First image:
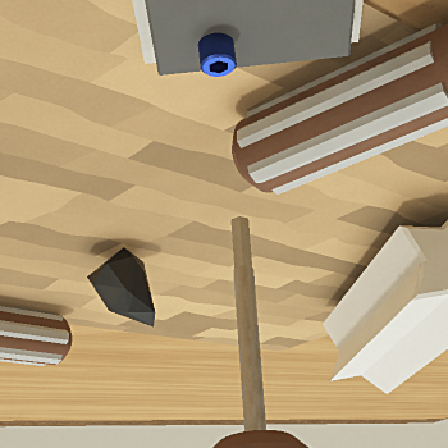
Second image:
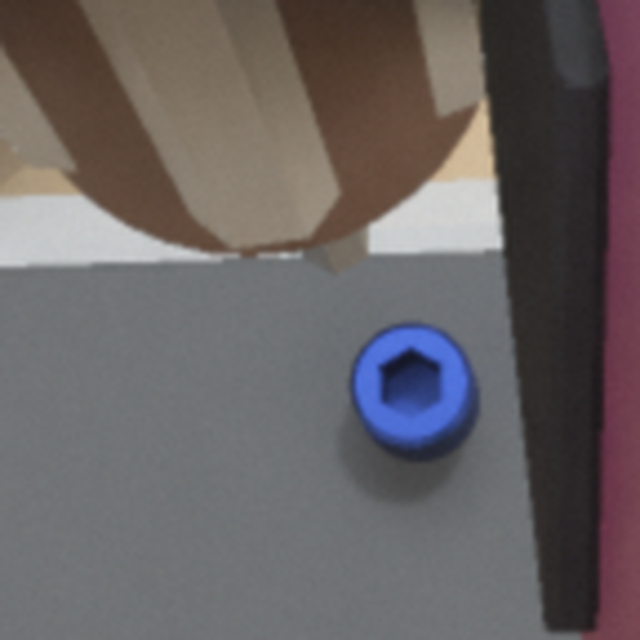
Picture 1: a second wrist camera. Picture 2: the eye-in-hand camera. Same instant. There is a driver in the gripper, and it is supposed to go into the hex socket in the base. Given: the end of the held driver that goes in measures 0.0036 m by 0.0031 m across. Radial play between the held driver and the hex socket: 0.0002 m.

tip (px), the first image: [239, 220]
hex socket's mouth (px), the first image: [218, 67]
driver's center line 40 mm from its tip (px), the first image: [255, 433]
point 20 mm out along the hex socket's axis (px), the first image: [229, 157]
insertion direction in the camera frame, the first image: [-0.12, -0.92, 0.37]
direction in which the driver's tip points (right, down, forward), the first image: [-0.08, -0.91, 0.41]
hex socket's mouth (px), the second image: [410, 382]
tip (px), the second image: [335, 239]
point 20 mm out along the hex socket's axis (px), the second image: [374, 306]
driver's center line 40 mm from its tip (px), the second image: [262, 38]
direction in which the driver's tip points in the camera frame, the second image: [0.08, 0.31, 0.95]
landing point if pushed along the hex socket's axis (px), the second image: [401, 374]
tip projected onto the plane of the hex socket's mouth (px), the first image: [221, 68]
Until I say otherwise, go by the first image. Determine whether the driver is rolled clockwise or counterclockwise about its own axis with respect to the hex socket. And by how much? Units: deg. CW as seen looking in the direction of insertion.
clockwise, 1°
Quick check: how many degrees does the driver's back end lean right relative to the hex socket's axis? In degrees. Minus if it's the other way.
-2
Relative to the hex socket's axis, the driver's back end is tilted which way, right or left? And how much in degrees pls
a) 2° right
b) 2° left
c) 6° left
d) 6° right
b
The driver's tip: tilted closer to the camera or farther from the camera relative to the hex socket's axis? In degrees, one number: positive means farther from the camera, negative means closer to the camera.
2
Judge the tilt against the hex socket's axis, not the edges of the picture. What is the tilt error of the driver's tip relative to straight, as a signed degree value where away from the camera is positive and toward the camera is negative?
+2°
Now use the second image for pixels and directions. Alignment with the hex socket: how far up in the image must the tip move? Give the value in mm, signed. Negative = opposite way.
0
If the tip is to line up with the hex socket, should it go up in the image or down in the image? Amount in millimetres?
0 mm
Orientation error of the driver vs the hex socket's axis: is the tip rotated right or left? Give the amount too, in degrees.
left, 2°
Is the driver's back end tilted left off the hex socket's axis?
no
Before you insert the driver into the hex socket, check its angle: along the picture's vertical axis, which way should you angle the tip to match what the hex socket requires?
Down
